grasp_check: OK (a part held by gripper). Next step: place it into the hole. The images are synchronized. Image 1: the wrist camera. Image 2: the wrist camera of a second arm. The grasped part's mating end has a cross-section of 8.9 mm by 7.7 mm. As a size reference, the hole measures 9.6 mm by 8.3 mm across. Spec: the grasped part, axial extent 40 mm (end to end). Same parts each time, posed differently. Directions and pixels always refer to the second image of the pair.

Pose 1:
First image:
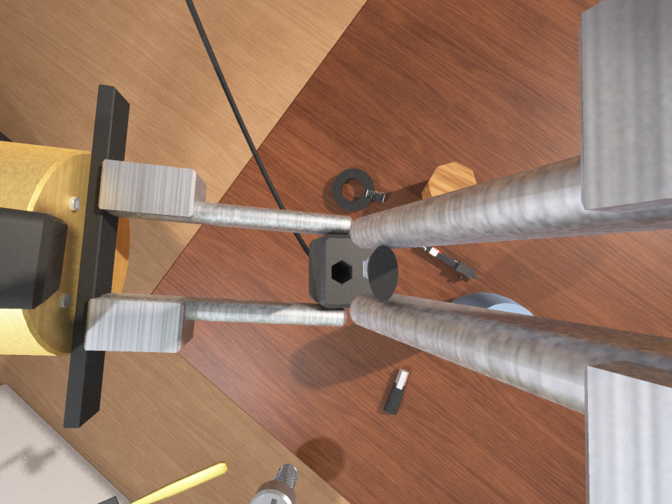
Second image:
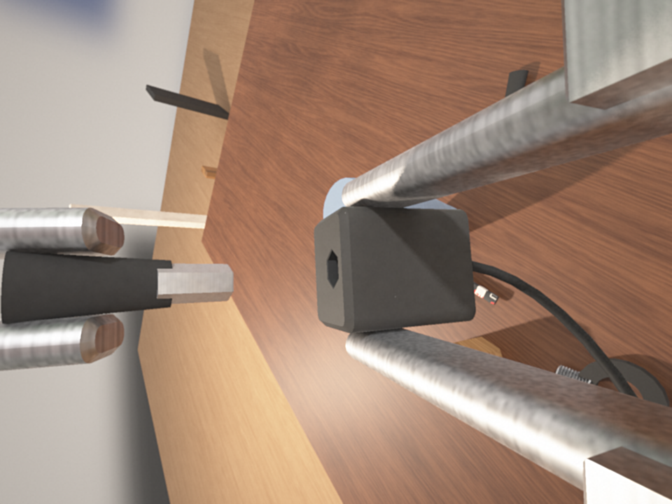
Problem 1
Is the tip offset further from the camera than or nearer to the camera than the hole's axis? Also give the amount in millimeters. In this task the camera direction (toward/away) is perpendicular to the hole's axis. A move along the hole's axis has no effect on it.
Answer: Further, 5 mm
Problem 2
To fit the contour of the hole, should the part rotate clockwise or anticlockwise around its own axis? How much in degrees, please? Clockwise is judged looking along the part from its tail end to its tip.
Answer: 0°
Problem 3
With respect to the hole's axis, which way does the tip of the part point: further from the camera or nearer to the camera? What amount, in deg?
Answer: Further, 15°
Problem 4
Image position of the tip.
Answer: (228, 282)
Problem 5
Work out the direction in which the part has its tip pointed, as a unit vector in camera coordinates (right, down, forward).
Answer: [0.82, 0.03, 0.57]

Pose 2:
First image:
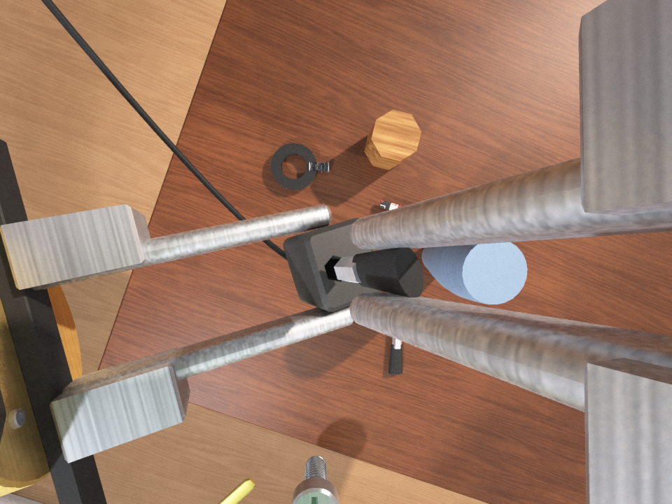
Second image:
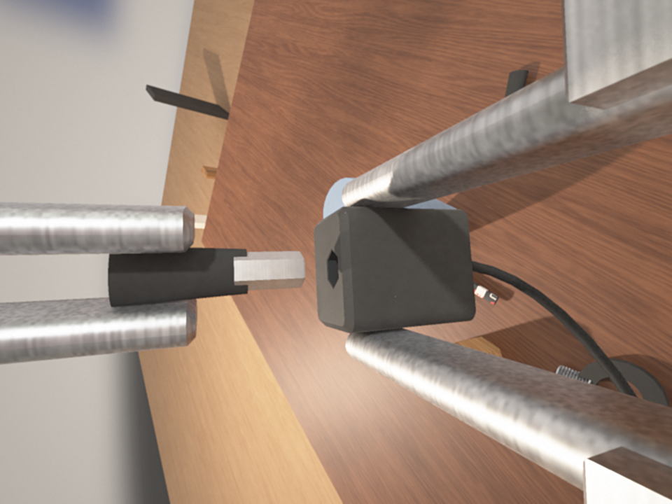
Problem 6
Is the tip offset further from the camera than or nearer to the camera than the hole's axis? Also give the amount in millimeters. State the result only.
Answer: 0 mm
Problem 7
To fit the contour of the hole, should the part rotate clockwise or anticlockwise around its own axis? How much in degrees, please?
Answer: 0°
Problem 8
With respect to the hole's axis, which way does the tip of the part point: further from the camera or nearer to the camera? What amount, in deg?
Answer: 0°
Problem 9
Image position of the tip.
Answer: (301, 269)
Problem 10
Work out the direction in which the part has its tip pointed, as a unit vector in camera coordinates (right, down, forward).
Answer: [0.94, -0.02, 0.33]

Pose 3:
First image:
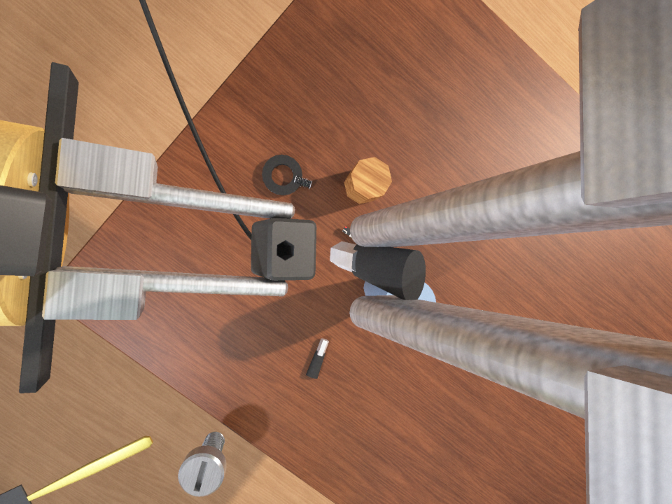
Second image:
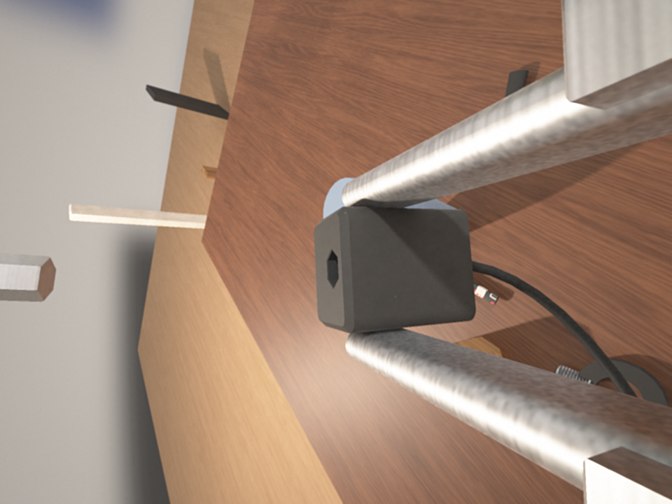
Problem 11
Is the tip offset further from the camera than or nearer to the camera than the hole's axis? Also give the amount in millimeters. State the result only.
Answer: 0 mm
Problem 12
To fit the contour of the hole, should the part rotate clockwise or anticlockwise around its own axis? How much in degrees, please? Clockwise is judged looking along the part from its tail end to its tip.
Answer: 0°
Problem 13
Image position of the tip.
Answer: (47, 279)
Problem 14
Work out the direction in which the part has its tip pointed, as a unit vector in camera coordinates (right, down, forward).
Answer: [0.94, 0.09, 0.33]
